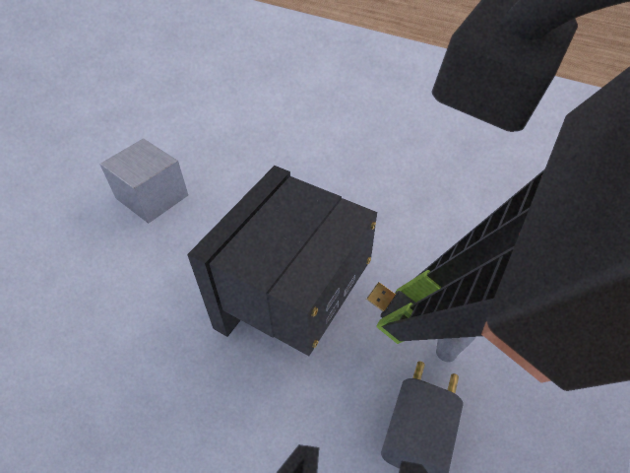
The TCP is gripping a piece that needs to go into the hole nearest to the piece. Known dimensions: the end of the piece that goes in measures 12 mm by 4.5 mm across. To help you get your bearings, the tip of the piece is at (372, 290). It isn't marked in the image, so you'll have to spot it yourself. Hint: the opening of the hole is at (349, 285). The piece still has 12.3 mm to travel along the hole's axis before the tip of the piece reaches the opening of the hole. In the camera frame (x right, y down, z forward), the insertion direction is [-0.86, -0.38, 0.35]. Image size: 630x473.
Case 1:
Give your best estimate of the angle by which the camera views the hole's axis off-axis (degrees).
77
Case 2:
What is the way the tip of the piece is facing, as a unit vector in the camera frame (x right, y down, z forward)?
[-0.80, -0.59, 0.08]
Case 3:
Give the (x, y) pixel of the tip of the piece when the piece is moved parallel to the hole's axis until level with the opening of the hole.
(353, 281)
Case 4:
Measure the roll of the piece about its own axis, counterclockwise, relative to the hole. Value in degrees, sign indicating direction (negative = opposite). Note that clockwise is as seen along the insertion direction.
+22
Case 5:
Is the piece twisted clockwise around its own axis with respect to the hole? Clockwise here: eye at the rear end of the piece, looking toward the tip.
No
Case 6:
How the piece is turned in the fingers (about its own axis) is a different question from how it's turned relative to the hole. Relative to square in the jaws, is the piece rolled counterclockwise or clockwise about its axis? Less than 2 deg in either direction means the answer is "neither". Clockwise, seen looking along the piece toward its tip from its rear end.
Counterclockwise
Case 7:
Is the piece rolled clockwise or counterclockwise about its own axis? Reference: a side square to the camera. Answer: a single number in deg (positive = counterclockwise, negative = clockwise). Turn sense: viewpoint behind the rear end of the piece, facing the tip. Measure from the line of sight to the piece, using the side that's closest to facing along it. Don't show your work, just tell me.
-10
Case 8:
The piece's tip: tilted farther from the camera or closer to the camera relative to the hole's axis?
Closer
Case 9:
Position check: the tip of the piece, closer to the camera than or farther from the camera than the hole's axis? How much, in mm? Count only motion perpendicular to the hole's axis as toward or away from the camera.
Unclear from this view: probably between 4 mm closer and 7 mm farther. I'd look again from closer, or from another side.
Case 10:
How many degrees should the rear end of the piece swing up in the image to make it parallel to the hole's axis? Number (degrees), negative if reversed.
+11
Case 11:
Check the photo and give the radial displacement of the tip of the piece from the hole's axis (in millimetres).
4
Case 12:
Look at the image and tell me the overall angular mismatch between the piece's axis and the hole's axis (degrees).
20
